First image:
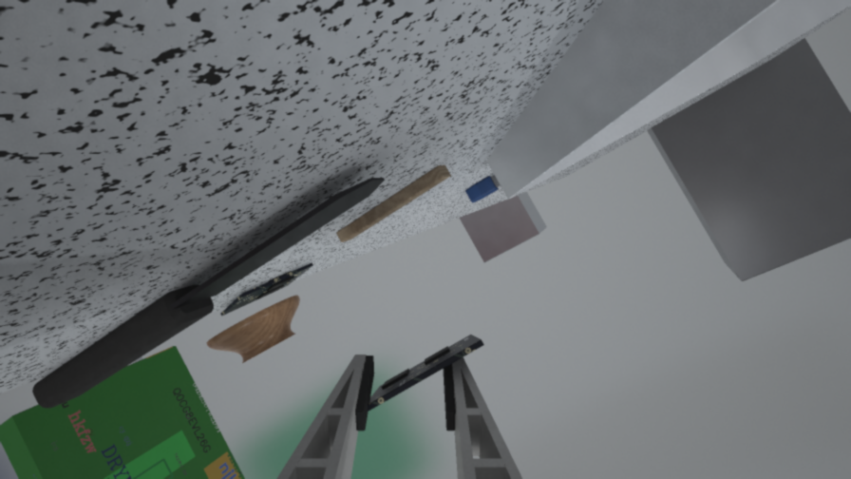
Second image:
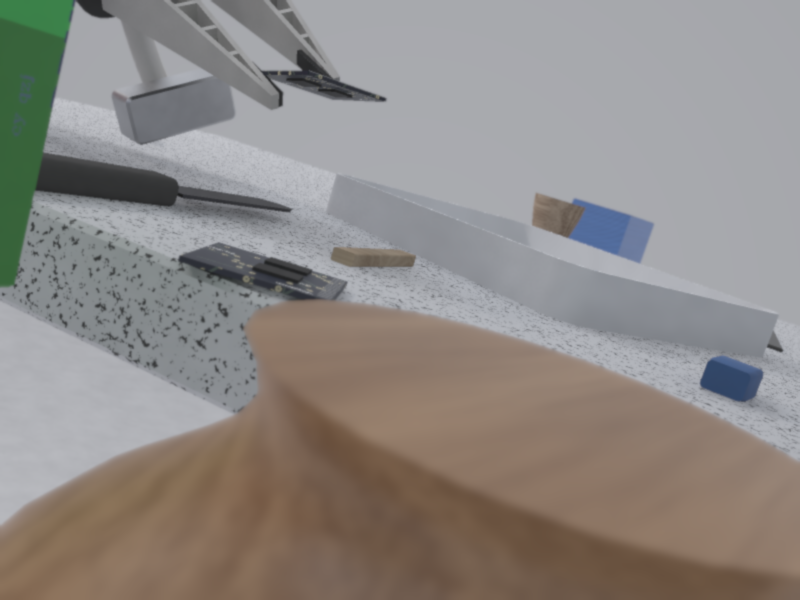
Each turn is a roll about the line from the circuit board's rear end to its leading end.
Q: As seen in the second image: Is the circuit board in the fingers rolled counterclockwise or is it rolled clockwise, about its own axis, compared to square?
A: Clockwise

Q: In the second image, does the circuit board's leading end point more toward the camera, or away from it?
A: Toward

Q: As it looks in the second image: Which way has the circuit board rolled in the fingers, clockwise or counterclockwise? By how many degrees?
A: Clockwise, 29.1 deg

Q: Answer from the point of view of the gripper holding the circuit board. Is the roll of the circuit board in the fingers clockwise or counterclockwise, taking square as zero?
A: Counterclockwise

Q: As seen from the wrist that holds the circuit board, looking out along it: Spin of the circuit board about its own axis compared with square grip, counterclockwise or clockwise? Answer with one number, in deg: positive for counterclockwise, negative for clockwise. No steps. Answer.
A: 29.1
